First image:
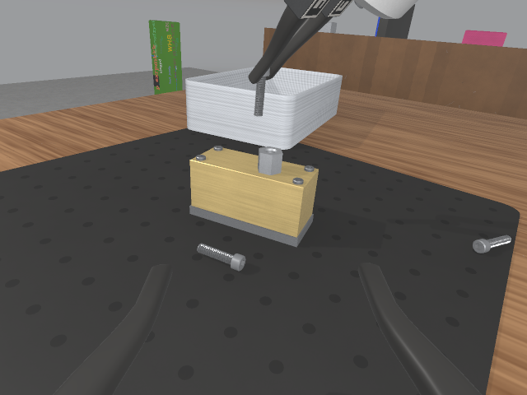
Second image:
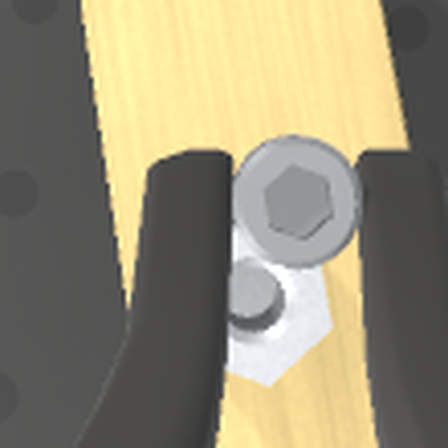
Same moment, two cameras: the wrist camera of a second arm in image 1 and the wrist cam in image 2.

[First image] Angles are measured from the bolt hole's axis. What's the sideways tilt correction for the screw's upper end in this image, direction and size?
Left, 1.7°

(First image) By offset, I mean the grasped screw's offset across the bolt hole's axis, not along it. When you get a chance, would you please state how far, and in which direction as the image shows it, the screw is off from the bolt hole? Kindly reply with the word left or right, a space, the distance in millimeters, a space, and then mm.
left 10 mm

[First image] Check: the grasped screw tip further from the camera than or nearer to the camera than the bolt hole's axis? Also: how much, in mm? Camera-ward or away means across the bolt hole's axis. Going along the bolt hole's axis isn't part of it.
7 mm further

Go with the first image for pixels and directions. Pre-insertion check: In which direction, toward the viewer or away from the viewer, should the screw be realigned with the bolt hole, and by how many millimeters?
Toward the viewer, 7 mm
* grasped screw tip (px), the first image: [258, 115]
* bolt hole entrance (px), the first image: [270, 150]
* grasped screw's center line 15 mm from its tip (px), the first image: [260, 91]
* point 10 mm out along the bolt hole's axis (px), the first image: [271, 135]
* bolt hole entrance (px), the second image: [254, 300]
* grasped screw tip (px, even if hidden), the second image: [270, 184]
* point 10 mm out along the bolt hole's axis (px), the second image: [258, 309]
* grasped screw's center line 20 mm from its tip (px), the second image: [287, 195]
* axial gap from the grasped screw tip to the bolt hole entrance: 21 mm
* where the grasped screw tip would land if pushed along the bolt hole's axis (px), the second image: [259, 181]
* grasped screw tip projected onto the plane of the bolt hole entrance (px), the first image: [256, 146]
